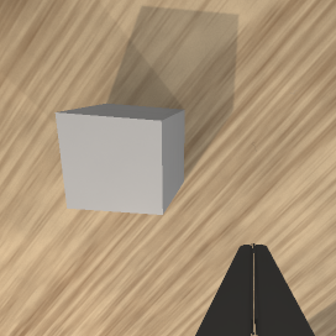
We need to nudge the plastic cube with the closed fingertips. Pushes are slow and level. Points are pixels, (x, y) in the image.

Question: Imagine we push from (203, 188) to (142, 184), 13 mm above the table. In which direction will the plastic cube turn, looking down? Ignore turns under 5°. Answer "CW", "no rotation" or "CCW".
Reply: CW
